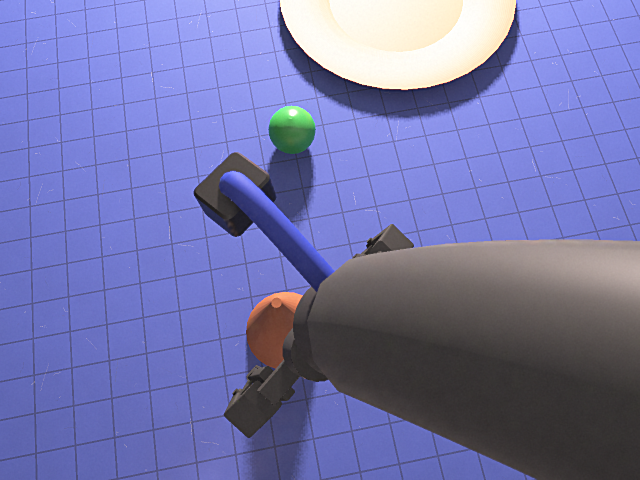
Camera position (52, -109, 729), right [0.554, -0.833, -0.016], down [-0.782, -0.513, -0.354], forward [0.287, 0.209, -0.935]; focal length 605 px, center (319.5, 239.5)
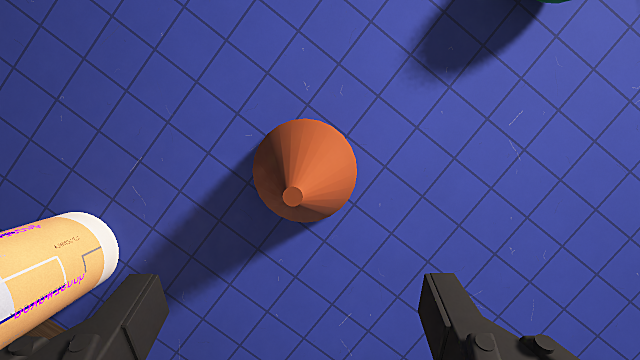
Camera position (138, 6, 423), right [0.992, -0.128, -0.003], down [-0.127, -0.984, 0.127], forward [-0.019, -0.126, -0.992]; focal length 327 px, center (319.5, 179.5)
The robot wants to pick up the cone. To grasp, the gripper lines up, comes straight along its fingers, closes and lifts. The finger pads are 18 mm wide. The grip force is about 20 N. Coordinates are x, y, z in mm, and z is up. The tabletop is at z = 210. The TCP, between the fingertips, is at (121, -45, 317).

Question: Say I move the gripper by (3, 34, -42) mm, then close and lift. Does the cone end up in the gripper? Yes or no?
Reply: Yes

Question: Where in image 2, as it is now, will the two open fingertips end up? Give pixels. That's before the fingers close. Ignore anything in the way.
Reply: (201, 179) and (393, 178)
